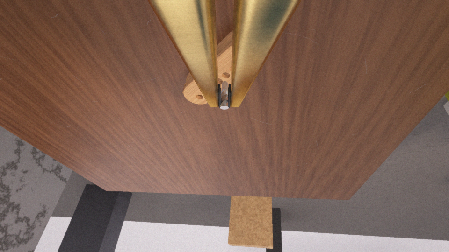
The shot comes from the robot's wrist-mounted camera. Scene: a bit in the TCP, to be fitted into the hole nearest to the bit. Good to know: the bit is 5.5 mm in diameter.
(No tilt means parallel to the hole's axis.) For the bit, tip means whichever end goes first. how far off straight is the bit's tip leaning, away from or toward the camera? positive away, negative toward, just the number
+32.9°
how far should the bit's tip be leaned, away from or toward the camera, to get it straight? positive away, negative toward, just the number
-32.9°
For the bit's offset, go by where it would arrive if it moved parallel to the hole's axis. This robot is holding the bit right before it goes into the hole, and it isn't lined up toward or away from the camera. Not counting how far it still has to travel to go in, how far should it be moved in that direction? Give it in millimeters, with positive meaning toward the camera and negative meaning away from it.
+2.5 mm
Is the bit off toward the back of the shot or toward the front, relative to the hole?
Toward the back
